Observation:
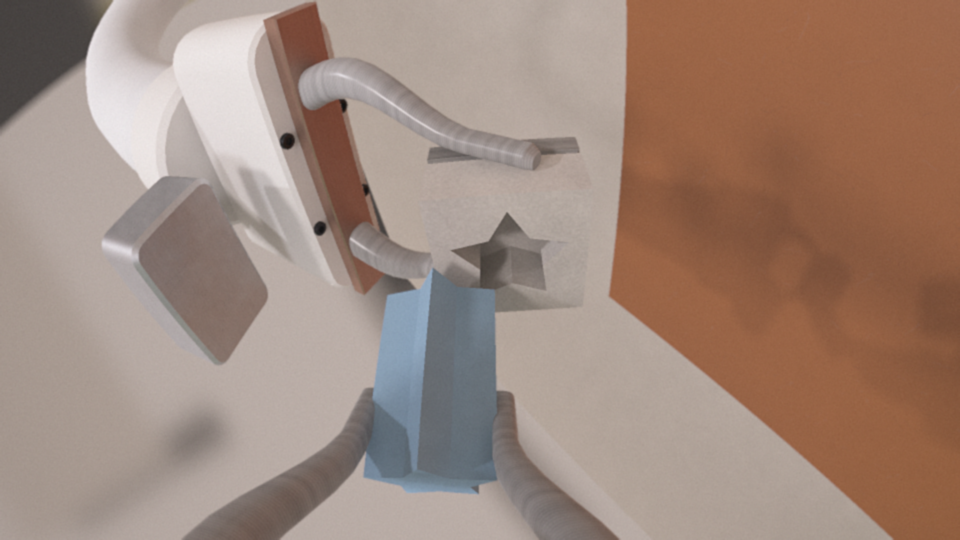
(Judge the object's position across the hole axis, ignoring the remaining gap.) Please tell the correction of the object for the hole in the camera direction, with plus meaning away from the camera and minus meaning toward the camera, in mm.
-11.2 mm

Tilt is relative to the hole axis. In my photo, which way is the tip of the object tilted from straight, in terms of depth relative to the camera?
Toward the camera

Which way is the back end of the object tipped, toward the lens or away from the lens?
Away from the lens

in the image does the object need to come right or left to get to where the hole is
right
